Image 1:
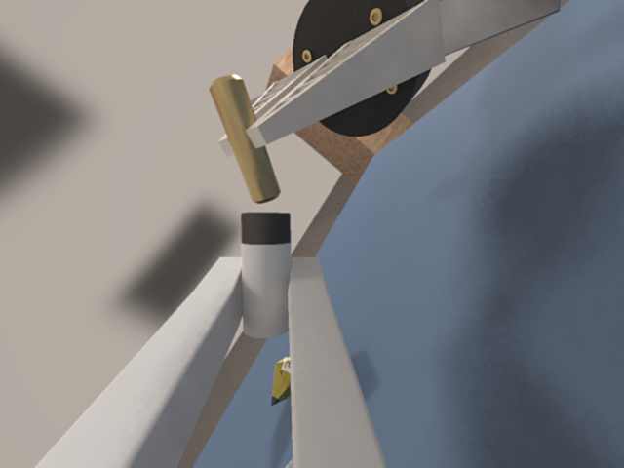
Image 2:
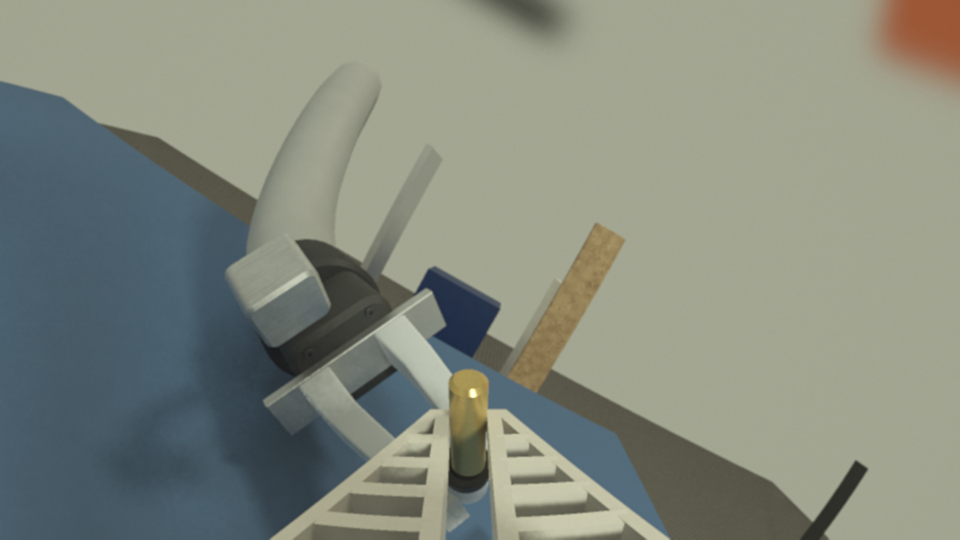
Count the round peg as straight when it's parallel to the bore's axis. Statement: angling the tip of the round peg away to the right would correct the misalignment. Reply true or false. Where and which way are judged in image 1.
false
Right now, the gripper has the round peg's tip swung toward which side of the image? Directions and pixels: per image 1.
Right
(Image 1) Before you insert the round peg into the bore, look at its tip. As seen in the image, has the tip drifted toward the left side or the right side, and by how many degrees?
The right side, 19 degrees
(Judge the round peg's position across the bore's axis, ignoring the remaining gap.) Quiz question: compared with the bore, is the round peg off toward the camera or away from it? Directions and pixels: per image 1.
Away from it
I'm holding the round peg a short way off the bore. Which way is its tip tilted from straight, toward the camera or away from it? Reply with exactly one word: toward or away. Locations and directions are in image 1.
away
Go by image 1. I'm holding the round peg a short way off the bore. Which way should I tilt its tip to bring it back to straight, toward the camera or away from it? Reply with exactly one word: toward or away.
toward
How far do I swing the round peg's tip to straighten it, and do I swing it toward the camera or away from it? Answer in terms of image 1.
16°, toward the camera
